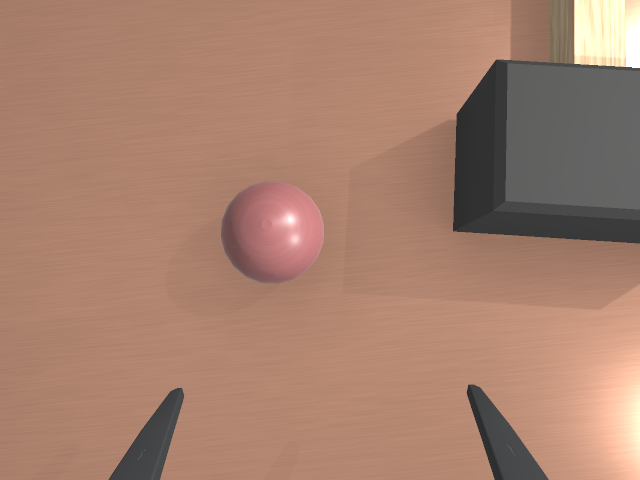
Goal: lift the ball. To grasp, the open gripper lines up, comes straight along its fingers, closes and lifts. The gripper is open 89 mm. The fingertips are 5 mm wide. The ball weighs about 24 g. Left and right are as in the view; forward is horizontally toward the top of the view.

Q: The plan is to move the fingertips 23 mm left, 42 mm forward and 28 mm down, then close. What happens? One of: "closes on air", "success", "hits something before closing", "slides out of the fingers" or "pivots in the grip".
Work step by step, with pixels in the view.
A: Open fingertips: (150, 264) and (380, 261)
Their height above the table: 33 mm
Way in: clear.
The fingers overlap it by 3 mm from their tips.
They meet a corner or a slope.
That's too steep for friction to hold.
Answer: slides out of the fingers
